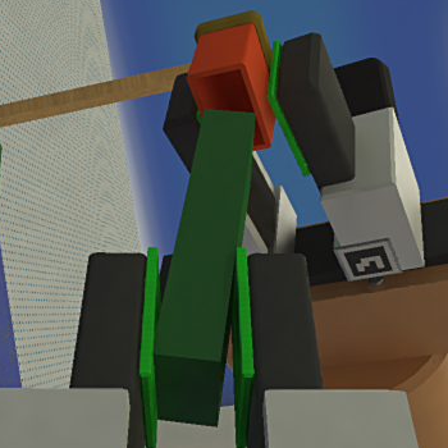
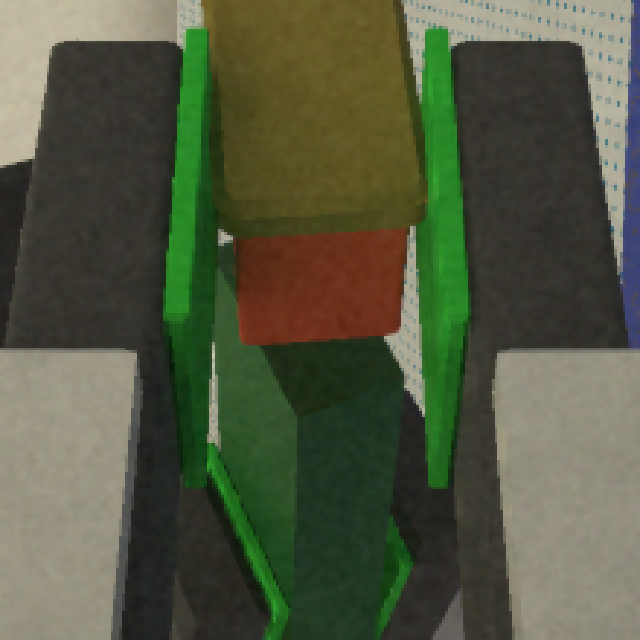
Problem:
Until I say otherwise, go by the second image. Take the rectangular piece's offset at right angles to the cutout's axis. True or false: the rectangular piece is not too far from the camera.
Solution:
True

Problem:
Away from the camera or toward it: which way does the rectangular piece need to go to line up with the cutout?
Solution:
away

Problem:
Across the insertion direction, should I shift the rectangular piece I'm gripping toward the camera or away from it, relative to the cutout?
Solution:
I should shift it away from the camera.

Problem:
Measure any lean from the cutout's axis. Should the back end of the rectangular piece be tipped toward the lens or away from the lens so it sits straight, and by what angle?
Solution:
Away from the lens, 2.1°

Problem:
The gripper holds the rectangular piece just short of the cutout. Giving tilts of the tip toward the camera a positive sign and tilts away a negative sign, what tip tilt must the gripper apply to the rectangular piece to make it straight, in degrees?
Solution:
+2.1°
